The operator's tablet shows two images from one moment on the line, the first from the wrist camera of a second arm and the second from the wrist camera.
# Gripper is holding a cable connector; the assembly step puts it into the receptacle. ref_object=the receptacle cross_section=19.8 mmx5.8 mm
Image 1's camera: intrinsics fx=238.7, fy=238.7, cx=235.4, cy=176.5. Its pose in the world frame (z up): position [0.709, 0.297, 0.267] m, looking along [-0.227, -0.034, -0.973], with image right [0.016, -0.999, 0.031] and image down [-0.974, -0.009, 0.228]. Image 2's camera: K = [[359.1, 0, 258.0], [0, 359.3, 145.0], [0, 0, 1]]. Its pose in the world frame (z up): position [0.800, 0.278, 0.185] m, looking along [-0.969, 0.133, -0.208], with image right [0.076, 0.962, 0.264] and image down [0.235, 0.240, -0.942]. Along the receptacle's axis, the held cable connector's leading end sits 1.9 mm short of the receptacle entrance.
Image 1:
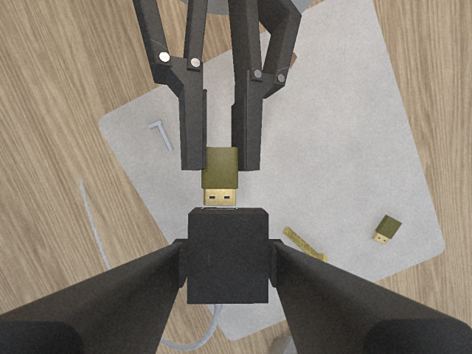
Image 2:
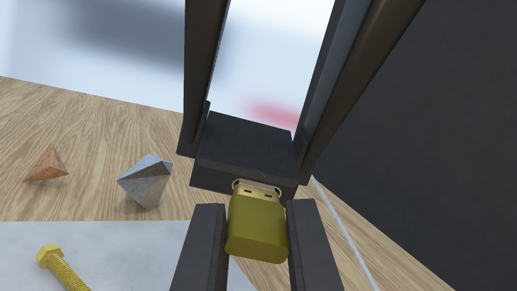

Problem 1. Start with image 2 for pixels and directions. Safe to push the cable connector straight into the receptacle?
Yes. It's lined up and straight, so guide it straight in.
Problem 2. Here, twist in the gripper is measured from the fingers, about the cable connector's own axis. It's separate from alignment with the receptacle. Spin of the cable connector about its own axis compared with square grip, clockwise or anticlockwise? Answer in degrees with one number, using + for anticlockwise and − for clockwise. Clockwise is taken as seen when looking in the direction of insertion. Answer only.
-18.7
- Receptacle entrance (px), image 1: (219, 208)
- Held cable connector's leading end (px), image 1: (219, 205)
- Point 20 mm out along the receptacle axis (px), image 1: (219, 173)
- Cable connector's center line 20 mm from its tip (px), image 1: (219, 170)
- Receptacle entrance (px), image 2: (256, 189)
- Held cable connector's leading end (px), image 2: (256, 192)
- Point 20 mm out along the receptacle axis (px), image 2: (256, 221)
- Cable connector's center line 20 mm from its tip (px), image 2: (256, 224)
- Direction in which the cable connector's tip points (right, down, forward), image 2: [-0.01, -0.46, 0.89]
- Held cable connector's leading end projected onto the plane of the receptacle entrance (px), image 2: (256, 189)
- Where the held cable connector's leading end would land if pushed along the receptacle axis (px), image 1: (219, 208)
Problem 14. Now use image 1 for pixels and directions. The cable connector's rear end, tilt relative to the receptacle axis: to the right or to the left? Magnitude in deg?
0.2 deg left
